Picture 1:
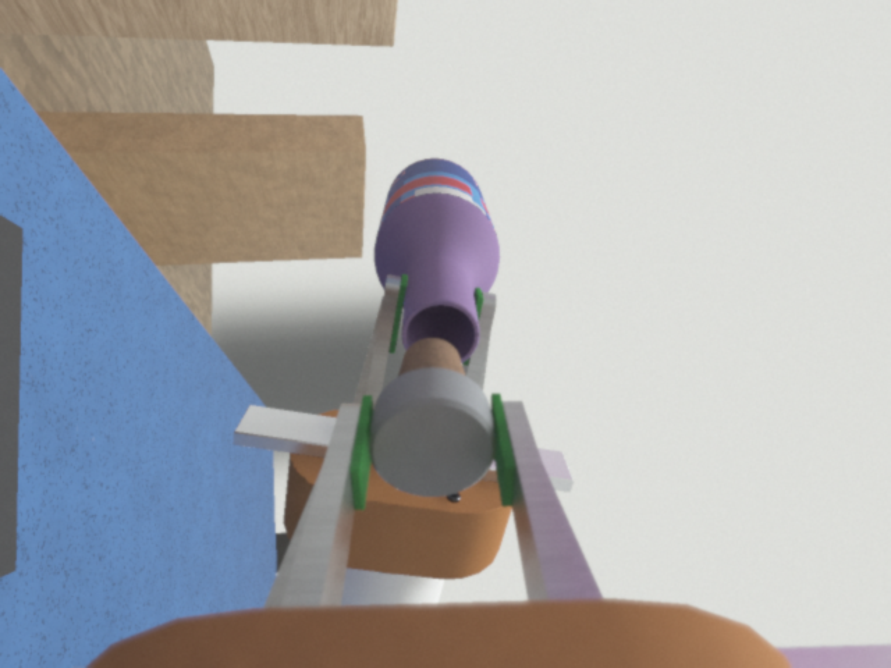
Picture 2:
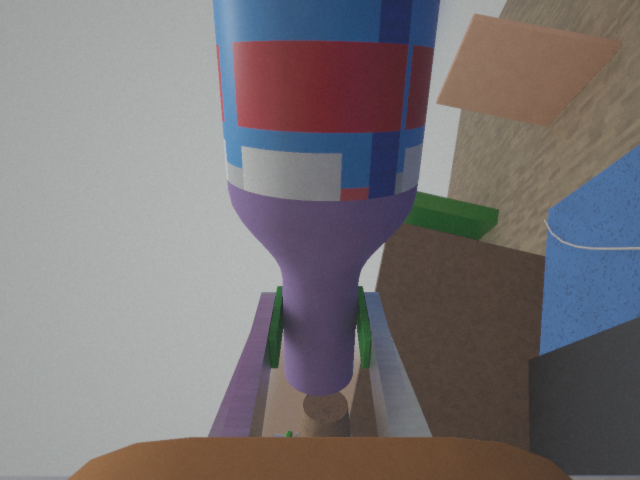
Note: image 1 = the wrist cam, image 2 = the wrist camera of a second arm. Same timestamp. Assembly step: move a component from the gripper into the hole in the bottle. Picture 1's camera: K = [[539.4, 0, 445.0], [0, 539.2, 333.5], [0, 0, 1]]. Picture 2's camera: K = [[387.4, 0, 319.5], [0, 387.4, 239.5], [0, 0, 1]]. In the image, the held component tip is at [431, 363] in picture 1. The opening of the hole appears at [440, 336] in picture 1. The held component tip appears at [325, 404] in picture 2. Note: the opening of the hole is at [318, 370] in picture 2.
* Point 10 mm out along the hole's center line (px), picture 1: [441, 353]
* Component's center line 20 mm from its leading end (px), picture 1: [432, 405]
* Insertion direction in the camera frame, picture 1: [-0.03, -0.47, 0.88]
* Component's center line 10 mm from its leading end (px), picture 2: [324, 424]
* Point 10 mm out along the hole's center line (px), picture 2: [318, 392]
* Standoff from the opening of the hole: 14 mm
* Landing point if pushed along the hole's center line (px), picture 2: [326, 374]
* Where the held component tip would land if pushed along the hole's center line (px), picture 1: [431, 339]
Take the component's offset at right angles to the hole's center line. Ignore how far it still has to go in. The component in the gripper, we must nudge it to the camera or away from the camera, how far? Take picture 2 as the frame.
Away from the camera, 2 mm.
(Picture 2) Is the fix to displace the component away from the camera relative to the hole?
Yes
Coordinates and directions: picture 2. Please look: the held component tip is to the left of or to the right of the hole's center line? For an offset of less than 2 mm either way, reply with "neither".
Right
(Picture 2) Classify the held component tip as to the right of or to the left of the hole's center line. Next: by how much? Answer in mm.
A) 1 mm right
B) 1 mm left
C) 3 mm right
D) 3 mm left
C
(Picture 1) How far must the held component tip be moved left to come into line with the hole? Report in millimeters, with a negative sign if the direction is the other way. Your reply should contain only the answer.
-3
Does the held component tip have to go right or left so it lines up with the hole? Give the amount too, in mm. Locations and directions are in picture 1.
3 mm right
